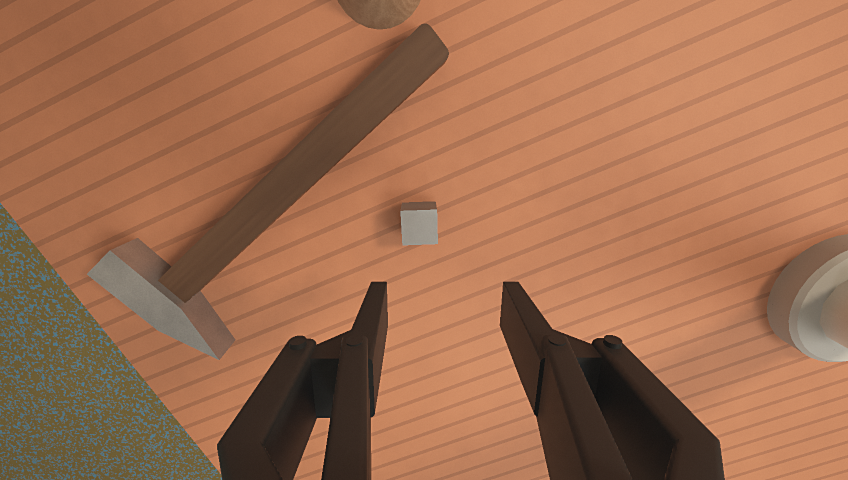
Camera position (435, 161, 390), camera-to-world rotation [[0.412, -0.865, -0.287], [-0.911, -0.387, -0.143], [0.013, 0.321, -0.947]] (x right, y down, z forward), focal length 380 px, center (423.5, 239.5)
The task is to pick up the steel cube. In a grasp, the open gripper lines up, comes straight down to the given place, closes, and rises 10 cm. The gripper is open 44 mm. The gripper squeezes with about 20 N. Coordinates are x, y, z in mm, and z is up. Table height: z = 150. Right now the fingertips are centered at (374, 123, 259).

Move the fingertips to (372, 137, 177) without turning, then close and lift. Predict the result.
The fingers miss it, and close on air.
